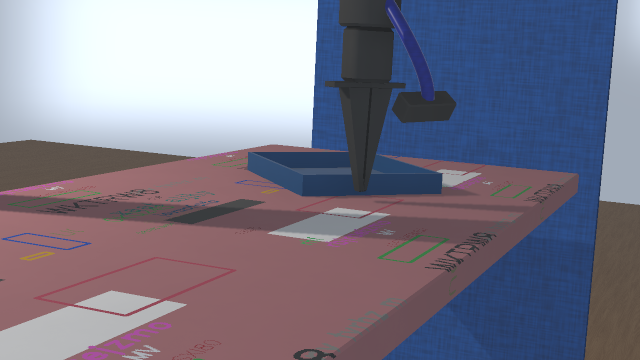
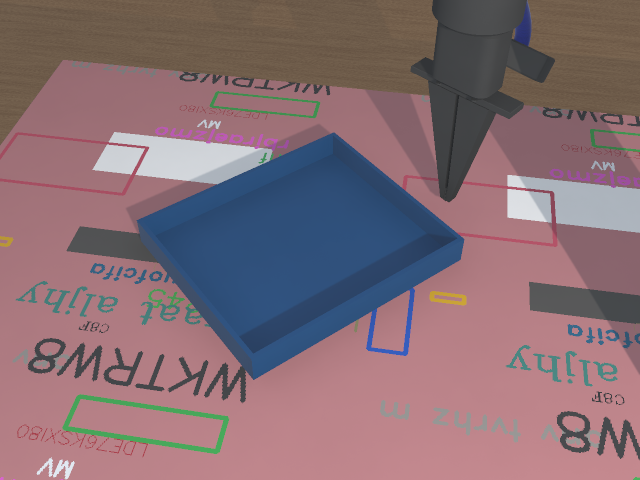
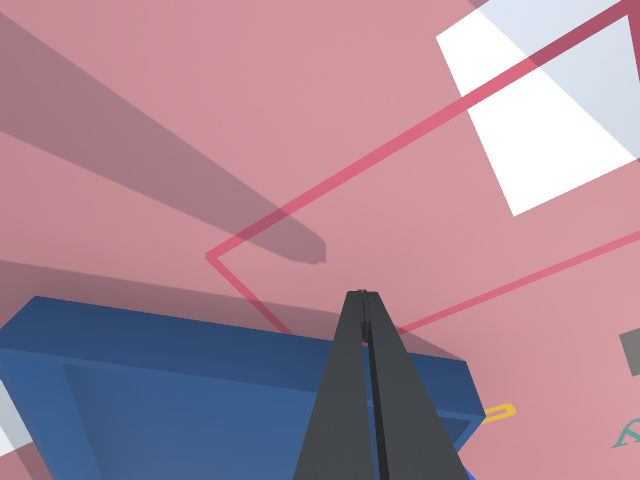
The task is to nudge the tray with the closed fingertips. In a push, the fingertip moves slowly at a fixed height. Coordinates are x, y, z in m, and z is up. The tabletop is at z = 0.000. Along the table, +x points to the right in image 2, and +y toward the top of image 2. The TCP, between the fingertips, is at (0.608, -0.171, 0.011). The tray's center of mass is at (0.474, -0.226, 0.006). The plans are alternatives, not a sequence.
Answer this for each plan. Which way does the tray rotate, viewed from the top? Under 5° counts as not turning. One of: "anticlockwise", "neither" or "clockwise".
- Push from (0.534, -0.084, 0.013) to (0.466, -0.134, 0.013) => anticlockwise
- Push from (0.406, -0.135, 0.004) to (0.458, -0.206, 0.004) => neither
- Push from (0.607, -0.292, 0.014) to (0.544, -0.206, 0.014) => anticlockwise
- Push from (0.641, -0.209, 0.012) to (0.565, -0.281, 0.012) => clockwise
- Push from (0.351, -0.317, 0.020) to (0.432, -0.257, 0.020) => neither
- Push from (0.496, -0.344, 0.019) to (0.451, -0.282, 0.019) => clockwise
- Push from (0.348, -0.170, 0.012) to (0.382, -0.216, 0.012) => anticlockwise
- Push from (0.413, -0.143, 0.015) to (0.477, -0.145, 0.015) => clockwise
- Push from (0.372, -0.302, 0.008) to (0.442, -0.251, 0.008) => neither
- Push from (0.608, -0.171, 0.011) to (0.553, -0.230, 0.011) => clockwise
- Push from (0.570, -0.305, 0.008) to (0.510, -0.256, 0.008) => neither
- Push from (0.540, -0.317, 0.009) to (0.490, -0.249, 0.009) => neither
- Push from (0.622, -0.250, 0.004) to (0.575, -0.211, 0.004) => anticlockwise
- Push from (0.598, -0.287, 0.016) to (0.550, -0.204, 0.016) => anticlockwise
